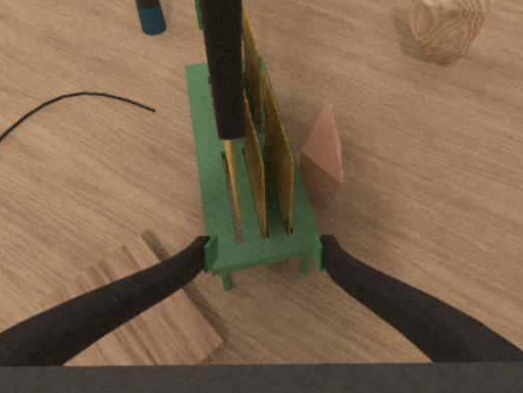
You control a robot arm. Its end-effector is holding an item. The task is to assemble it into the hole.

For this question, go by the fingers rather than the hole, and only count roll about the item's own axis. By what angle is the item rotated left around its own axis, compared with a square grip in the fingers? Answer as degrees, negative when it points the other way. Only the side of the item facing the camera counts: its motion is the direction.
0

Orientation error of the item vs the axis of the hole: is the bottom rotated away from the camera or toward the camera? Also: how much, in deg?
0°

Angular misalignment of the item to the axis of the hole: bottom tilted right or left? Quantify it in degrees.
0°

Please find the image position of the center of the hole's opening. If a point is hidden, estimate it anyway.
(231, 193)

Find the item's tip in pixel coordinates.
(231, 176)

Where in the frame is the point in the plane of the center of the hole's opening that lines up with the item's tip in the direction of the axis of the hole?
(233, 193)
